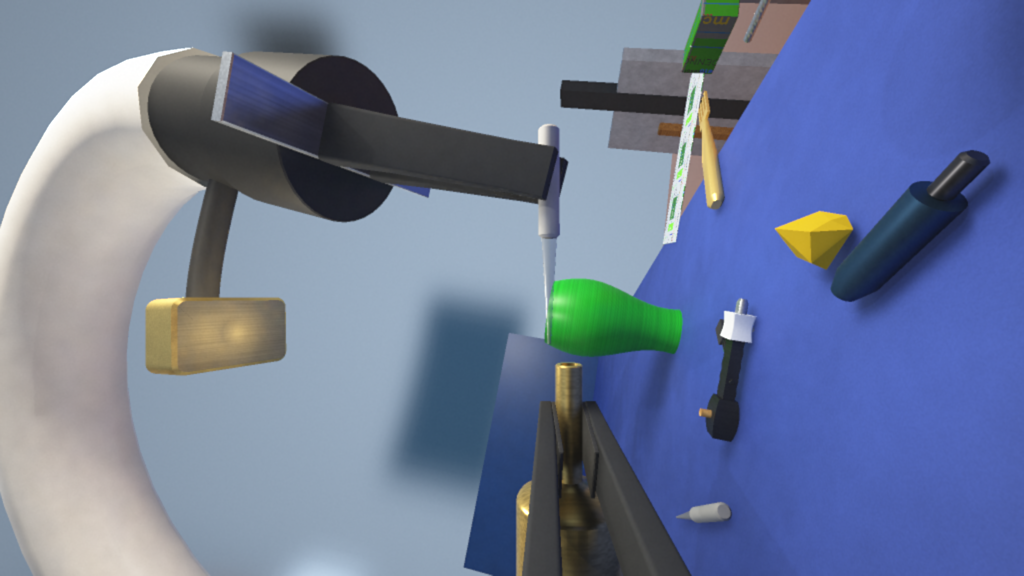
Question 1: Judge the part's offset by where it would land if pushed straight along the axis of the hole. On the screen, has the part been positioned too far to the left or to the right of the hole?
It has been positioned too far to the left.
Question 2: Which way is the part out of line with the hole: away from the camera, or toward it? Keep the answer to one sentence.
It is out of line away from the camera.
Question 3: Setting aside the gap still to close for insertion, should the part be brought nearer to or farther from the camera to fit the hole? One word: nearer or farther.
nearer
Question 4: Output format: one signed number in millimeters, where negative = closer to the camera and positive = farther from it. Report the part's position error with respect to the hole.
5.4
